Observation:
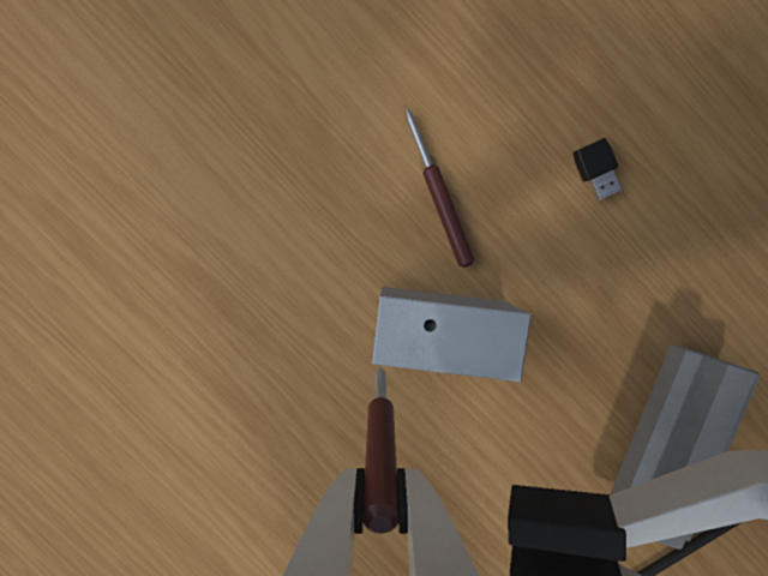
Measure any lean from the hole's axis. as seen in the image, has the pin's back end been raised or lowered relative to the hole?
it's been lowered.
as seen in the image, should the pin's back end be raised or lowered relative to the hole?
it should be raised.
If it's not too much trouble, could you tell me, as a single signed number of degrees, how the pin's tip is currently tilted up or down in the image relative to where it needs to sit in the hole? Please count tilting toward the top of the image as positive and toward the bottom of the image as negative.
+11°
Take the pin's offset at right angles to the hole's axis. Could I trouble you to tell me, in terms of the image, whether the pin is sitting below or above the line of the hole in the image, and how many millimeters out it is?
Below, 16 mm
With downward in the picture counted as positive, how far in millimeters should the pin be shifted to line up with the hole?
-16 mm
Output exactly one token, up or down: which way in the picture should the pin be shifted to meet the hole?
up
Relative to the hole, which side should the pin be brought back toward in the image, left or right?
Right
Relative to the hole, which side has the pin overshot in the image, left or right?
Left
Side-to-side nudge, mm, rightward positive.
22 mm
